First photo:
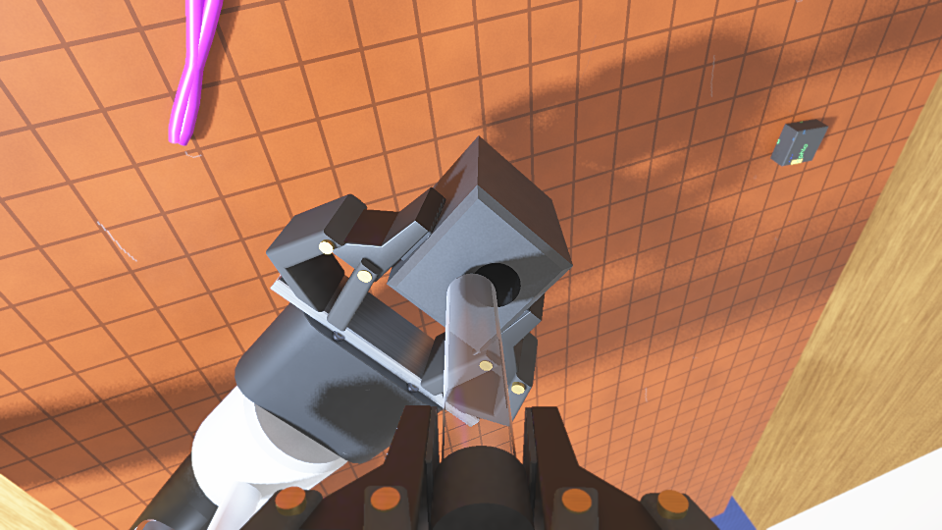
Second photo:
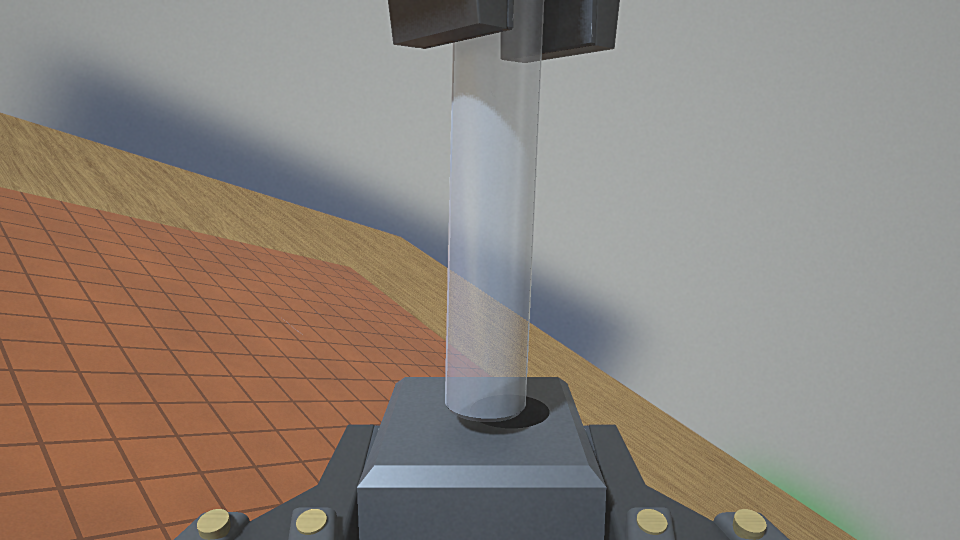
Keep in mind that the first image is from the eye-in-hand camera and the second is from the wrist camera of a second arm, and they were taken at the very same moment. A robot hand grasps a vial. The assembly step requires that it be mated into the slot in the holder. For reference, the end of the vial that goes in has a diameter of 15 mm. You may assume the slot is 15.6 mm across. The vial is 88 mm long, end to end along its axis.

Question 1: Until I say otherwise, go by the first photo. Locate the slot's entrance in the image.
(495, 285)
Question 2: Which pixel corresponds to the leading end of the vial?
(471, 293)
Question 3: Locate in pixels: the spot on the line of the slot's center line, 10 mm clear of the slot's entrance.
(496, 301)
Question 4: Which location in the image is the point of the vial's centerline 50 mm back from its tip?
(476, 399)
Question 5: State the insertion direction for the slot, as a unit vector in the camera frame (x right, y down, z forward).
[0.02, -0.43, 0.90]
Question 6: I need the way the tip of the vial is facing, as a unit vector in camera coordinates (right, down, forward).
[-0.02, -0.43, 0.90]
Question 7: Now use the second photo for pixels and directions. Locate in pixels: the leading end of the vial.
(485, 406)
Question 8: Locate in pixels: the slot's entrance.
(509, 410)
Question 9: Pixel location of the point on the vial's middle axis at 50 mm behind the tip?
(494, 130)
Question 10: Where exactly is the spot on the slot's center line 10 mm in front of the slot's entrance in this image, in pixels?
(510, 361)
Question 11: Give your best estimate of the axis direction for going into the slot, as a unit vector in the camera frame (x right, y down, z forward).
[0.00, 0.98, 0.19]
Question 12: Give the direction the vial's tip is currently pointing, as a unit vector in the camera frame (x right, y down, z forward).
[-0.03, 0.99, 0.16]
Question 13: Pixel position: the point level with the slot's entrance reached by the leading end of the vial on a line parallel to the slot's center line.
(485, 423)
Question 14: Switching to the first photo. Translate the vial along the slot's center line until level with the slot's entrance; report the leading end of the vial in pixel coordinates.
(471, 288)
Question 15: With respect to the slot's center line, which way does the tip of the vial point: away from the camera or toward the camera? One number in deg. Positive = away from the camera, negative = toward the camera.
0
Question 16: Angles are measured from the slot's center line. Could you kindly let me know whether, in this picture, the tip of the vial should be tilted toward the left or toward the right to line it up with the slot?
The tip should be tilted toward the right.
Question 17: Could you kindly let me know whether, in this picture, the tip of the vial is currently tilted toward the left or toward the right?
The tip is tilted toward the left.
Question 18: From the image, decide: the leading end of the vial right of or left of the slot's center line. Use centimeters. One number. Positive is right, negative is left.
-0.75
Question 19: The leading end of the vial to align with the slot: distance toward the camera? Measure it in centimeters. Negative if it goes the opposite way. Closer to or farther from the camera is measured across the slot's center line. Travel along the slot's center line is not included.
0.11
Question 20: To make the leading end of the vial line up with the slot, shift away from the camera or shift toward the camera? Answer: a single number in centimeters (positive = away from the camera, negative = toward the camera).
-0.11
